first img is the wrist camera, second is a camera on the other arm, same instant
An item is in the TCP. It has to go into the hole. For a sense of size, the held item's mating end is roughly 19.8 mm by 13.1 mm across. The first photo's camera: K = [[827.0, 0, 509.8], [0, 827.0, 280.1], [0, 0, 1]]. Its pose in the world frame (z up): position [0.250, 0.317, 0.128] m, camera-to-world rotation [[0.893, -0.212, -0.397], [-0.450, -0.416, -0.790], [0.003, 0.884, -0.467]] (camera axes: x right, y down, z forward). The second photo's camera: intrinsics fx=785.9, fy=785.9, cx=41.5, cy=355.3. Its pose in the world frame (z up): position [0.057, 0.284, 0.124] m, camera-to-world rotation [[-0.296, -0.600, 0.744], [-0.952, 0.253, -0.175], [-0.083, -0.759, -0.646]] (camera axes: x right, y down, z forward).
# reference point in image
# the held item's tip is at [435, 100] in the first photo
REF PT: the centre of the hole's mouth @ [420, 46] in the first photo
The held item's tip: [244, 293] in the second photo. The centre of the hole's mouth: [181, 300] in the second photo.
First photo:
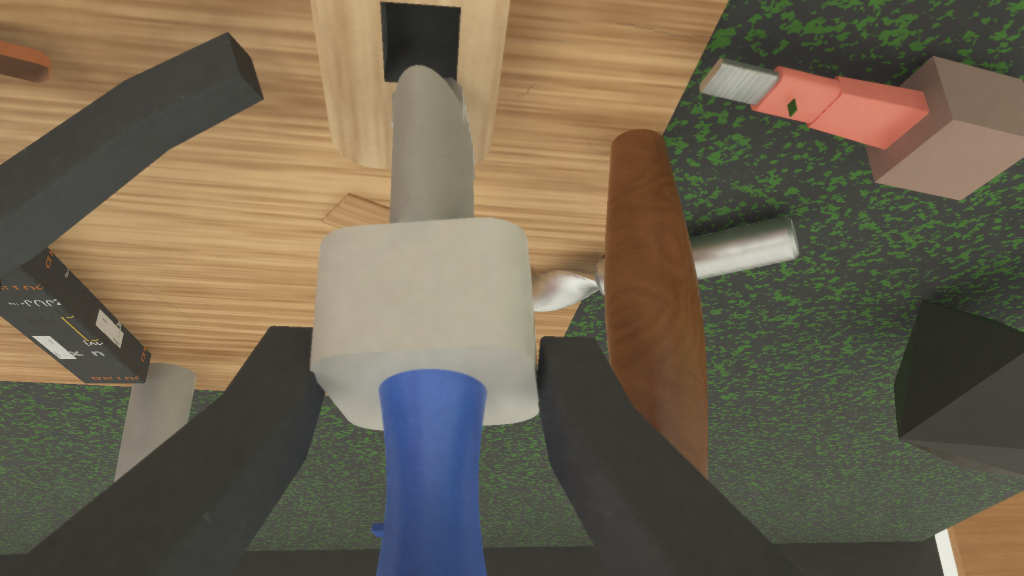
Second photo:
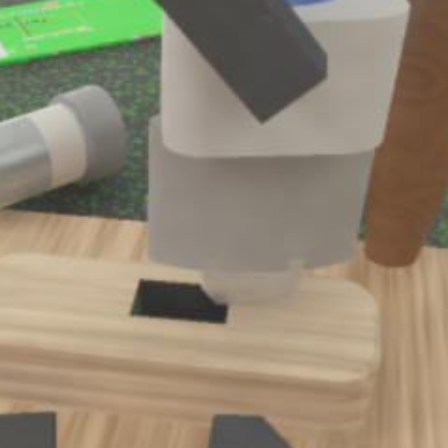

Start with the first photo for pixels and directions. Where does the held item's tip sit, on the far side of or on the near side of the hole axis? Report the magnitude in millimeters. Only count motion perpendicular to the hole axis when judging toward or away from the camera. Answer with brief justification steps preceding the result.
The first photo: tip at [435, 100], hole at [420, 46]
The second photo: tip at [244, 293], hole at [181, 300]
Let g be the gap along the axis, d the offset away from the first photo's camera, and s the offset to the right in the first photo
s ≈ 3.4 mm
In the first photo it looks 10.0 mm out along the axis: 0.73 g + 0.69 d - 0.01 s = 10.0
In the second photo it looks 13.6 mm across the axis (right is positive): 0.99 d + 0.13 s = 13.6
Solving: g = 1.2 mm, d = 13.3 mm
So: far side, 13.3 mm

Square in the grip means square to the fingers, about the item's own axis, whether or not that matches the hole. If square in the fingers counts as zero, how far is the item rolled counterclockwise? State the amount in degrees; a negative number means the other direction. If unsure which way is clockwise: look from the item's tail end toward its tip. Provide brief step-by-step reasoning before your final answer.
Across its tip, its midline runs from [414, 101] to [456, 98]
Square in the fingers, that would run from [414, 99] to [456, 101]
So it's rolled about 10° counterclockwise
So: 10

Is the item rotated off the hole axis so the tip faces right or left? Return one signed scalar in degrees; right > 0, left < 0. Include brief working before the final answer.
Tip at [435, 100]
50 mm back along its center line: [433, 330]
If it were straight, that would be at [424, 329]
The difference has a component of 9.8 px right
At about 5.87 px/mm, that's 9.8 / 5.87 = 1.7 mm
Its tail end leans asin(1.7 / 50) = 2° that way, so its tip points left
So: -2

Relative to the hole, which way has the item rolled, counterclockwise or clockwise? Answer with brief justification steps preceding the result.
Across its tip, its midline runs from [414, 101] to [456, 98]
Matched to the hole, that would run from [414, 99] to [456, 101]
So it's rolled about 10° counterclockwise
So: counterclockwise

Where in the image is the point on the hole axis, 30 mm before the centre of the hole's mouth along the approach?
[412, 180]

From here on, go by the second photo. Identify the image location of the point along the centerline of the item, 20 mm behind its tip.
[253, 211]

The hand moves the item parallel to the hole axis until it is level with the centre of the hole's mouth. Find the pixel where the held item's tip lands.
[244, 298]

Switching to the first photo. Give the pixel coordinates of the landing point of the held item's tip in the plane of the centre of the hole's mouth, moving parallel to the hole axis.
[435, 95]
